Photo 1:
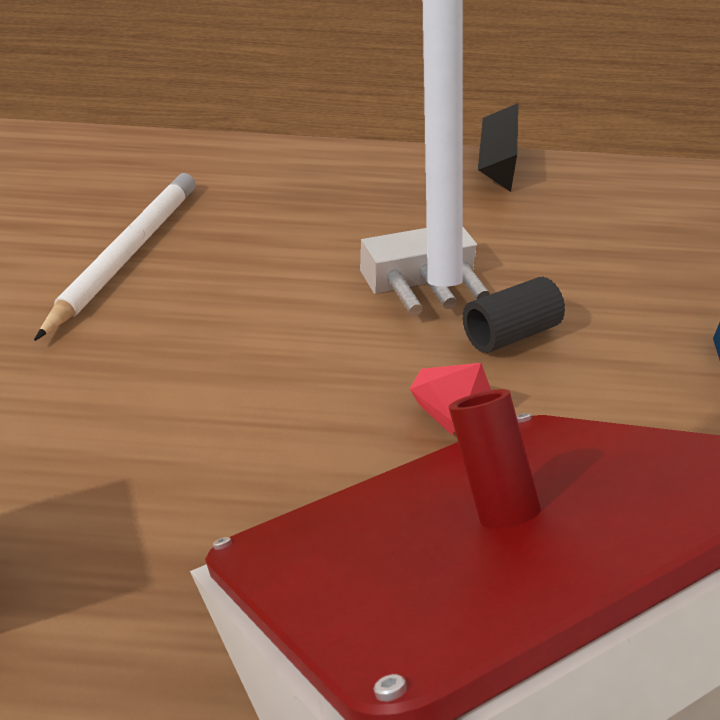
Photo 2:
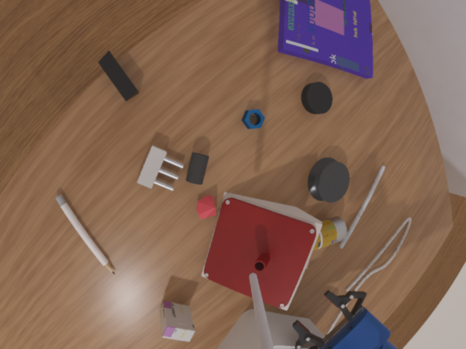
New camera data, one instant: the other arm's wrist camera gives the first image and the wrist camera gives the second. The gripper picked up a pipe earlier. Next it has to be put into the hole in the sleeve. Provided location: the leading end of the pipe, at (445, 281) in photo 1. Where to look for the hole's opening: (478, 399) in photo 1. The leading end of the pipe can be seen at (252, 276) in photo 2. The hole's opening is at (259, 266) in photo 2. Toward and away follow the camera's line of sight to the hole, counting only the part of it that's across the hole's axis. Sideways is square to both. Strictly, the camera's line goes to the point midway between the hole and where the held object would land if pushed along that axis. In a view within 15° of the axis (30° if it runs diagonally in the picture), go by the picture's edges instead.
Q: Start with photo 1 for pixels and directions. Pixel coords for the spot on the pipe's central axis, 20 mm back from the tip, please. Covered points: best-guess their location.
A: (444, 171)
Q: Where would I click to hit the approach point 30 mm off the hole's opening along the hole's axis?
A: (437, 244)
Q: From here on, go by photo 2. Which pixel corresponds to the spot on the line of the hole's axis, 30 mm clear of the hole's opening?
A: (250, 279)
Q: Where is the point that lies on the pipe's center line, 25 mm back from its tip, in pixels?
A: (255, 289)
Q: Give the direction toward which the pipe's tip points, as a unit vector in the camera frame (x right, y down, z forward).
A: [0.00, 0.00, 1.00]
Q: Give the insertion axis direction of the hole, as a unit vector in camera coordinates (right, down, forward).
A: [0.32, -0.01, 0.95]
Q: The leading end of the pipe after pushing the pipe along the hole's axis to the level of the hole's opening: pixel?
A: (259, 266)
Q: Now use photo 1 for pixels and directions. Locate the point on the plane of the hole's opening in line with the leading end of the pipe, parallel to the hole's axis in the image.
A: (477, 400)
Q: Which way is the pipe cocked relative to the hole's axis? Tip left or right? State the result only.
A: left
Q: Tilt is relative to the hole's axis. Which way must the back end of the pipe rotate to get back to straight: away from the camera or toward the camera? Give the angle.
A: Away from the camera, 12.7°
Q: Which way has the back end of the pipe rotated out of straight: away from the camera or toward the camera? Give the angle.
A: Toward the camera, 12.7°
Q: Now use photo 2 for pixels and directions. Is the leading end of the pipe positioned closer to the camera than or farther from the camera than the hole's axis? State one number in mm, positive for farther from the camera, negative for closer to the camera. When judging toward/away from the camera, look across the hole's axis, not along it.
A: 0
